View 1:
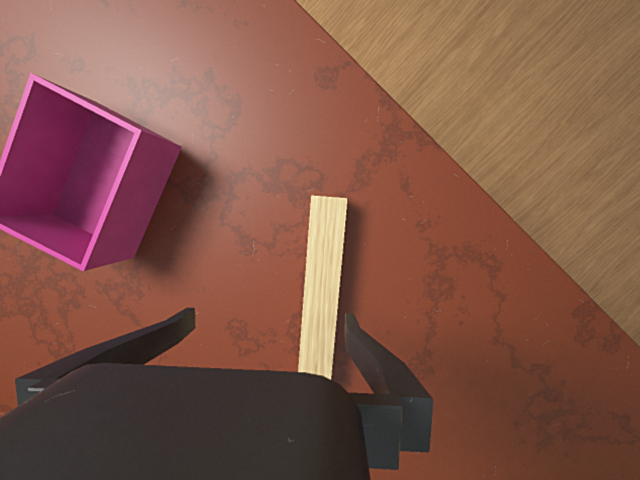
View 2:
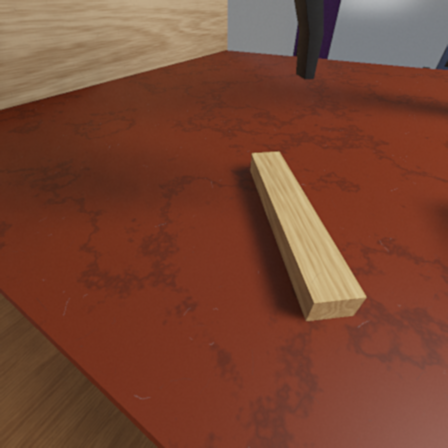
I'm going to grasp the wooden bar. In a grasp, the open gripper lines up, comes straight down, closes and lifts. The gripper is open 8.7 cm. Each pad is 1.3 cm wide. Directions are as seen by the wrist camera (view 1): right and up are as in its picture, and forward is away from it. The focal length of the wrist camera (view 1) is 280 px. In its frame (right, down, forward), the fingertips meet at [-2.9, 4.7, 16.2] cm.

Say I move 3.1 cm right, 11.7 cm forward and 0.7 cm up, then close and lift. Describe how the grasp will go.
It's held firmly, and lifts cleanly.

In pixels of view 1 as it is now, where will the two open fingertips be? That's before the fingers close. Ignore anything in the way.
[278, 278] and [365, 281]
